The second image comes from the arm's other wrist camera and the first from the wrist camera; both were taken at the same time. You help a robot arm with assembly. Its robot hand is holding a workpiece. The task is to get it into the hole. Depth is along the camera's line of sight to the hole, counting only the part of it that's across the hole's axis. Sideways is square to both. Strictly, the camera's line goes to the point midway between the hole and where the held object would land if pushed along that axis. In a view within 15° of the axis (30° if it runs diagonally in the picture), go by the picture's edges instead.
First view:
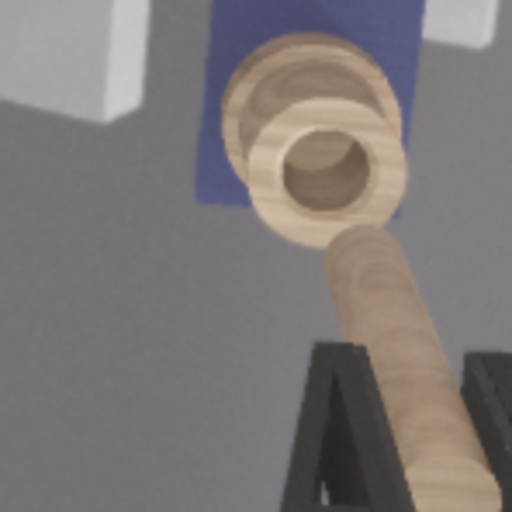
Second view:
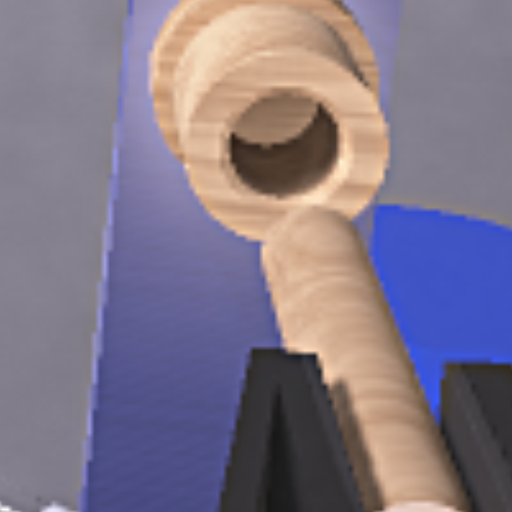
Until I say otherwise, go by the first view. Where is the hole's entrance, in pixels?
(326, 173)
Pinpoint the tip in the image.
(363, 262)
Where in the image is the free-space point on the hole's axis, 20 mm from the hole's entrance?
(346, 233)
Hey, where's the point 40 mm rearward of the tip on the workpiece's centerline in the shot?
(426, 448)
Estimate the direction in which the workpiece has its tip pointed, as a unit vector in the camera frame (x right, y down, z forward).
[0.06, -0.24, 0.97]
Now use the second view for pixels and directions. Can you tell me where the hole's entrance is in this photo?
(286, 149)
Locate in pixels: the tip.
(313, 253)
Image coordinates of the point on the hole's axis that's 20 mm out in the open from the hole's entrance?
(313, 228)
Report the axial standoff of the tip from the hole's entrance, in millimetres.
27 mm
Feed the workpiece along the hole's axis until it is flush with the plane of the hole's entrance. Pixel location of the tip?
(276, 144)
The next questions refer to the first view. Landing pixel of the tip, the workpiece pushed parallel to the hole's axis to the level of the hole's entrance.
(334, 177)
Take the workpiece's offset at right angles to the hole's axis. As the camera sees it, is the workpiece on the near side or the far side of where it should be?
the far side
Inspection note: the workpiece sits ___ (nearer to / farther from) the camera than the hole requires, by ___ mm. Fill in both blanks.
Farther from, 1 mm
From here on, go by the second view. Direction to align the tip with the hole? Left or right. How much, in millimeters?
Right, 1 mm
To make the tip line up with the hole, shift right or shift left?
Right
